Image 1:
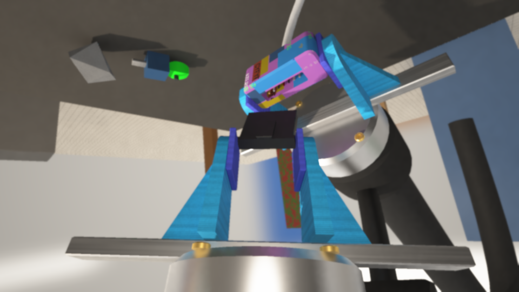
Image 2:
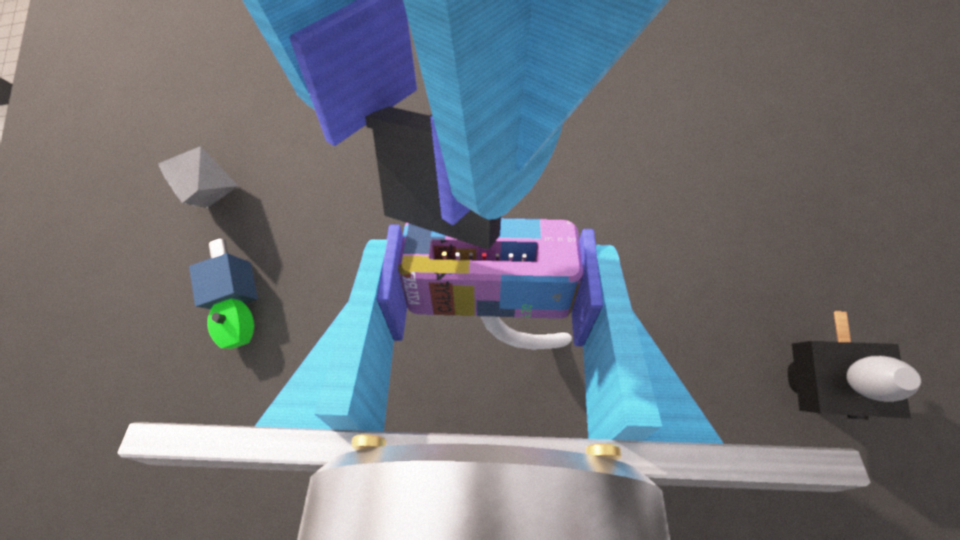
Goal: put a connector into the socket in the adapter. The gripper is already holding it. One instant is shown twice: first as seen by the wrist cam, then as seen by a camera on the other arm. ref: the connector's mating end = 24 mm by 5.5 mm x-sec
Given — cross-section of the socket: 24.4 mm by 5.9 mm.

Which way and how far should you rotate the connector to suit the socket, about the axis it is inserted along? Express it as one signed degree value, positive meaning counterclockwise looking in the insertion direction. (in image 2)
+26°

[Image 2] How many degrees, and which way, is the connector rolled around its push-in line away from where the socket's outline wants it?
26° clockwise.

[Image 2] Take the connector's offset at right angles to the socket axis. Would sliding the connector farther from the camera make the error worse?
No

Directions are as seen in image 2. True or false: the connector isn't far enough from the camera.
True

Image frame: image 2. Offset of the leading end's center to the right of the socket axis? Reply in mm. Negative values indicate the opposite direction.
-8.9

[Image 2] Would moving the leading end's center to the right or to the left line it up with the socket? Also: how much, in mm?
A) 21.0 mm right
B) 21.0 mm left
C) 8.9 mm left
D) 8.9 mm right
D

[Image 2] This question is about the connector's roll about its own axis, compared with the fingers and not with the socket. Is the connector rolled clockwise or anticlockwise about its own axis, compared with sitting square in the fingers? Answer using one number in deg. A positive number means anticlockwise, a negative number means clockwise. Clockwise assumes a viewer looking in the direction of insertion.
11

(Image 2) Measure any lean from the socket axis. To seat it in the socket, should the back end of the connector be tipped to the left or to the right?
left

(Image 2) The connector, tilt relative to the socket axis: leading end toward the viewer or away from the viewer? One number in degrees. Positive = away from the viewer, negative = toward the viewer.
-13
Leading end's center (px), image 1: (272, 115)
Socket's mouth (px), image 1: (283, 87)
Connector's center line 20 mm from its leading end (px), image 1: (265, 142)
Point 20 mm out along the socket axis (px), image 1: (283, 118)
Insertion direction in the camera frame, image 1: [0.06, -0.80, 0.59]
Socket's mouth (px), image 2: (484, 250)
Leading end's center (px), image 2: (440, 225)
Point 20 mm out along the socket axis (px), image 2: (484, 183)
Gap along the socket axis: 11.5 mm
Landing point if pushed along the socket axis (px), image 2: (444, 261)
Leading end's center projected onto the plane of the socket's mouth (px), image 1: (273, 98)
